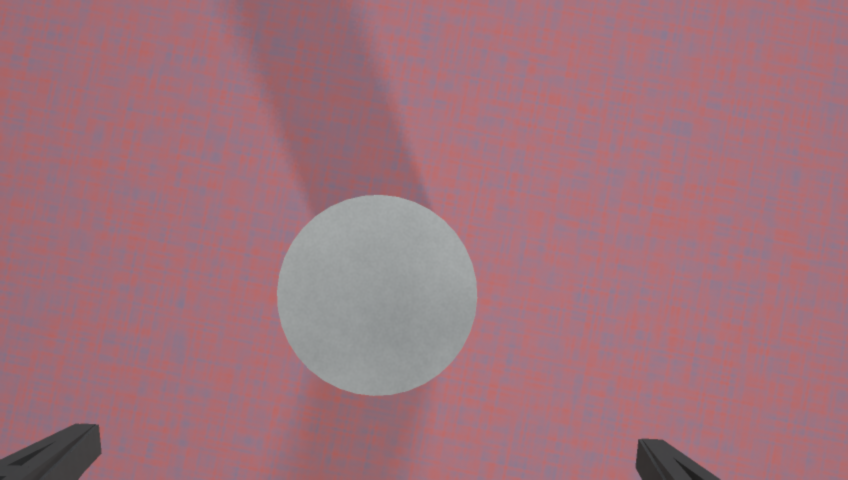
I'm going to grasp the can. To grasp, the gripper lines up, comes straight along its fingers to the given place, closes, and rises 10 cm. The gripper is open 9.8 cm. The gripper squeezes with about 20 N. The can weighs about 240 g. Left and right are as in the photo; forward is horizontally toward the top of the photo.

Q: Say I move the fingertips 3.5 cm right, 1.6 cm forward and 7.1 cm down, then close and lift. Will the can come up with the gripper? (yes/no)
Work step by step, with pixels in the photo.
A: Open fingertips: [344, 319] and [676, 328]
Their height above the table: 11.4 cm
Way in: a finger hits the can at [332, 357].
Answer: no
